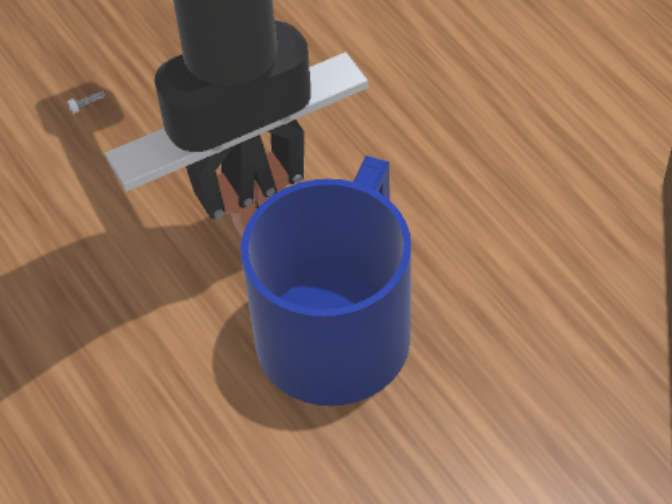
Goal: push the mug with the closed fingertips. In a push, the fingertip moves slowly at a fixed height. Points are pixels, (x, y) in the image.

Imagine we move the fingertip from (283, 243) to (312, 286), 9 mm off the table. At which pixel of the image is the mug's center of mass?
(335, 291)

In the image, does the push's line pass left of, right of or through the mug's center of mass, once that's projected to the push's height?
Through it

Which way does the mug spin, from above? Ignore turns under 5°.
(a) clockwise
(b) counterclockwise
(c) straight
c
